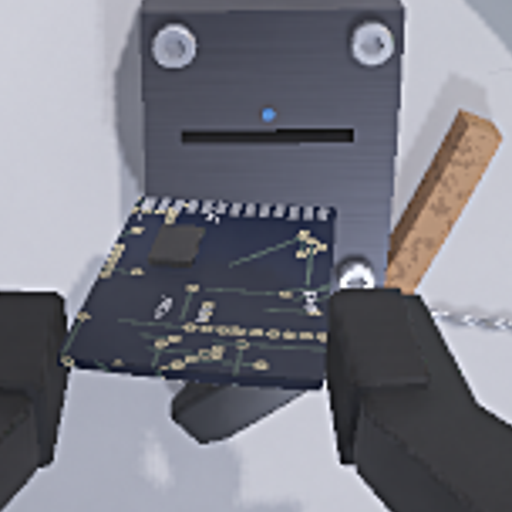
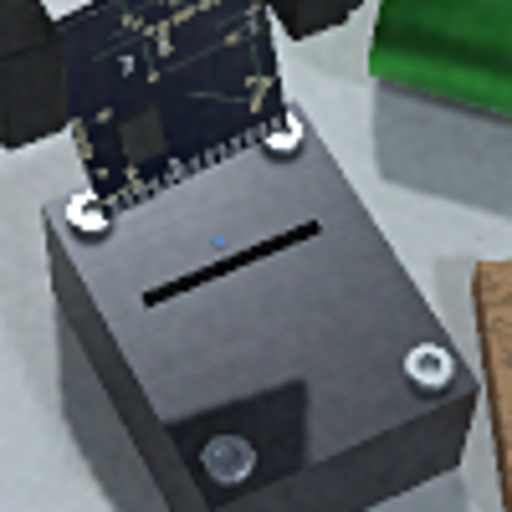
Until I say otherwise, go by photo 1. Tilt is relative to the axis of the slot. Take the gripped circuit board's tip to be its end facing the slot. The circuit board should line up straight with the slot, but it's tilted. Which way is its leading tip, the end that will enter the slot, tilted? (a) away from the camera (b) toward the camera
a
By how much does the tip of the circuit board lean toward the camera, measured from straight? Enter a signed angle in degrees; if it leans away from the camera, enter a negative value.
-4°
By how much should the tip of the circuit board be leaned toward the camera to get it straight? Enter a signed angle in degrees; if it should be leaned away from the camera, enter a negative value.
4°
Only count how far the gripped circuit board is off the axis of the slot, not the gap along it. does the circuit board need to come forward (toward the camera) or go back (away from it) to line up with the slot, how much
back, 1.6 mm
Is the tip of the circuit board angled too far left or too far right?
Too far right
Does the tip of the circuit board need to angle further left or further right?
Further left
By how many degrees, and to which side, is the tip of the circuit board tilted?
7° to the right
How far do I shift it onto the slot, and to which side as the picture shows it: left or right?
5.2 mm to the right
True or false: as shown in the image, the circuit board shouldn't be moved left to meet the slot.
True
